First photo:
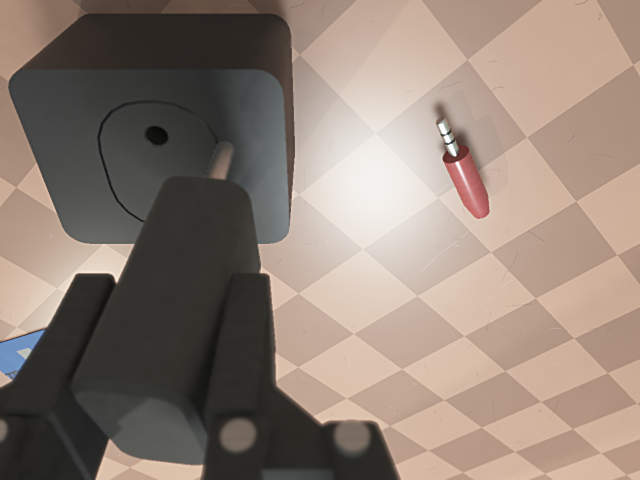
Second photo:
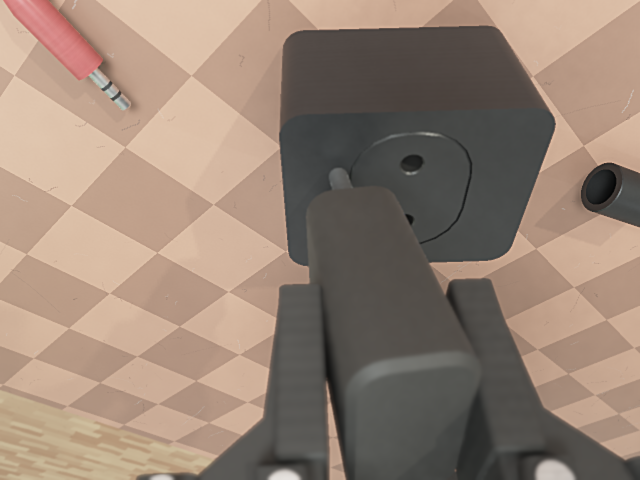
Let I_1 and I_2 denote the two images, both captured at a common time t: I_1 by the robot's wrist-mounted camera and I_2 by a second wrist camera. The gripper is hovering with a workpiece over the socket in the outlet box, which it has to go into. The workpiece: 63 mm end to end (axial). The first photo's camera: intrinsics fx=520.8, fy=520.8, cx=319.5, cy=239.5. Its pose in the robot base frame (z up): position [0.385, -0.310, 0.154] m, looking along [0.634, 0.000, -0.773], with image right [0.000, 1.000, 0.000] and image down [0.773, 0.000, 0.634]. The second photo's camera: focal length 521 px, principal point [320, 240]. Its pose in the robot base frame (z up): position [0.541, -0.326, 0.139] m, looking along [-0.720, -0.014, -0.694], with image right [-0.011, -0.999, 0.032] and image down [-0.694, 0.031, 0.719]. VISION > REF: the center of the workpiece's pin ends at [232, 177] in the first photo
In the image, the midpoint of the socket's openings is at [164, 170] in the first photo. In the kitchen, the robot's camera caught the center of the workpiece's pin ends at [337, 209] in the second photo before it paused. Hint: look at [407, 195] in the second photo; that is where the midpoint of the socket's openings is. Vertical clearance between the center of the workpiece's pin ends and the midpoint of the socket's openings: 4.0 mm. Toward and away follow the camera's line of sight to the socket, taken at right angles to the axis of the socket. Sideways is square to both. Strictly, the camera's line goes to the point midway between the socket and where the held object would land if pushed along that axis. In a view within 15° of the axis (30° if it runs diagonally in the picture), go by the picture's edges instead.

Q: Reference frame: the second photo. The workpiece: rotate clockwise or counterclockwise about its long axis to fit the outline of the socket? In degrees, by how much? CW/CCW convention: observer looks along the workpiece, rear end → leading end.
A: 0 degrees
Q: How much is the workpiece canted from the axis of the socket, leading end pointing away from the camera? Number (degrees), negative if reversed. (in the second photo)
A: 9
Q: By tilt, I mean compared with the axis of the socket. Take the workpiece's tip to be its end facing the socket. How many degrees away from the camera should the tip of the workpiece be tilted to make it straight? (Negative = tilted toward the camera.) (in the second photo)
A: -9°
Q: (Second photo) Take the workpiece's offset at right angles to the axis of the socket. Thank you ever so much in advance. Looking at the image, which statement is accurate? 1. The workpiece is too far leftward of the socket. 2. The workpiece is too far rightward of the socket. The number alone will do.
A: 1
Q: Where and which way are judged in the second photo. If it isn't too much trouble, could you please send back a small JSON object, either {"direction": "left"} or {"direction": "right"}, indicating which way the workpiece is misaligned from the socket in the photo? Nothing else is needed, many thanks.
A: {"direction": "left"}
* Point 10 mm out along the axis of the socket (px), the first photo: [154, 192]
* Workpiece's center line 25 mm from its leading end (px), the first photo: [206, 256]
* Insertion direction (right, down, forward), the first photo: [0.00, -0.63, 0.77]
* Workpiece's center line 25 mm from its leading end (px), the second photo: [358, 274]
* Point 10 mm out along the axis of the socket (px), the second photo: [413, 222]
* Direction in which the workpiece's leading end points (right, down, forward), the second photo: [-0.14, -0.58, 0.80]
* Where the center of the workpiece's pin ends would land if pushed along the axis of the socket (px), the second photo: [337, 198]
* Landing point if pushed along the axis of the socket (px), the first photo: [234, 169]
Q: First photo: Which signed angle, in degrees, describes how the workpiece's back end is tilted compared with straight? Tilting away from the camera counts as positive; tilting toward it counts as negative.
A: +12°
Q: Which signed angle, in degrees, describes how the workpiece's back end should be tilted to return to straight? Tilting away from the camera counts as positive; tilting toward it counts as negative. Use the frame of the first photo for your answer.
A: -12°
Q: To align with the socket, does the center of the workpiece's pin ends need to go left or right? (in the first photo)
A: Left
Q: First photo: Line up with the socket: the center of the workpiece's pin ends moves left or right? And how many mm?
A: 16.0 mm left
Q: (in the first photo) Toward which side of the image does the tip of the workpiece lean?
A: Right
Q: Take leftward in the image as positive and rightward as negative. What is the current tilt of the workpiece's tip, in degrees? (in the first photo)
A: -2°
